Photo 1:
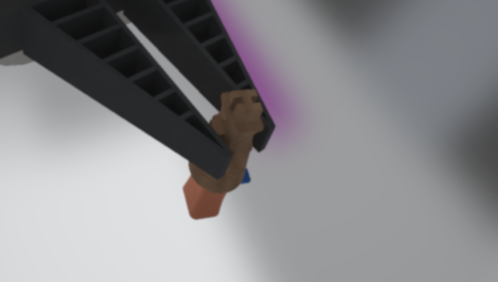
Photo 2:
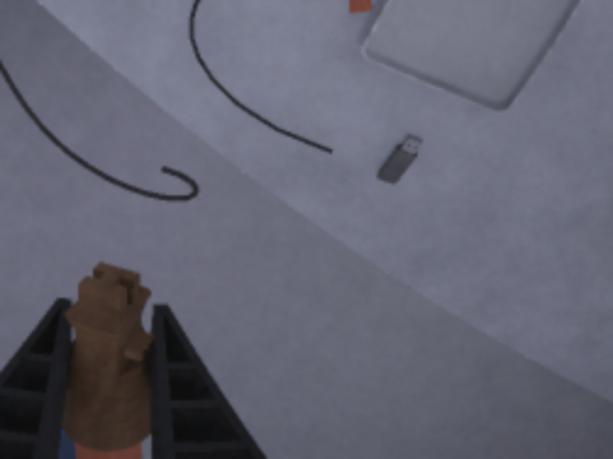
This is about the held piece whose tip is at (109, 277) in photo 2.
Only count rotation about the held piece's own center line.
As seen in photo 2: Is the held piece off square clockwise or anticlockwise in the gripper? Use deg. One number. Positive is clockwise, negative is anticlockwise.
24.9
